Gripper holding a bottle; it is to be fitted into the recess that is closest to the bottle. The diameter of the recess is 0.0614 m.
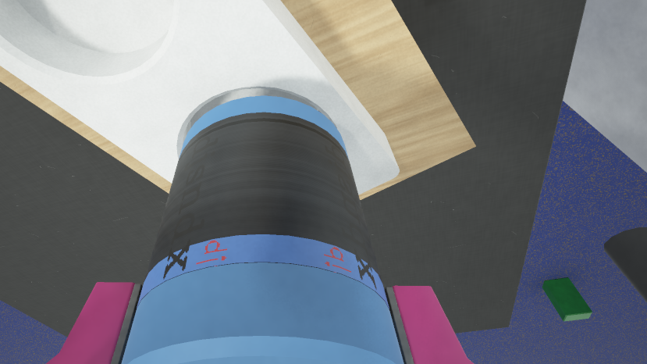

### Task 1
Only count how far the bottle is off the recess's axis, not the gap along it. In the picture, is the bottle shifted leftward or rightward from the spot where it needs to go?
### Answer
It's shifted rightward.

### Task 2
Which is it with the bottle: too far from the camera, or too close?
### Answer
Too close to the camera, 10.8 mm.

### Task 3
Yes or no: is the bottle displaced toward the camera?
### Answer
Yes

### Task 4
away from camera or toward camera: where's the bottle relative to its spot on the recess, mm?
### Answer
toward camera, 10.8 mm
